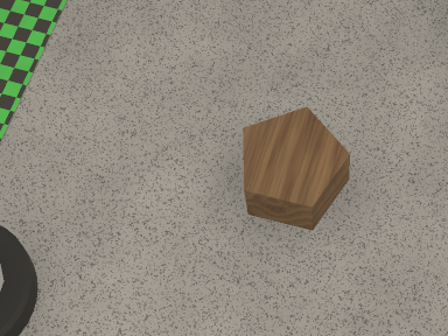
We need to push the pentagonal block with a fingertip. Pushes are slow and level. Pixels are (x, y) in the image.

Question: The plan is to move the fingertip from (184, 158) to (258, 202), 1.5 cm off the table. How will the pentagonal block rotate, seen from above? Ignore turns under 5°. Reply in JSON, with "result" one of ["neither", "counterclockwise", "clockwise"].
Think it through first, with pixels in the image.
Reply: In the image, it goes mostly right.
The center of mass is at (292, 169).
The push's line passes below the center of mass.
Pushing right, below the center of mass, turns it counterclockwise.
Answer: {"result": "counterclockwise"}
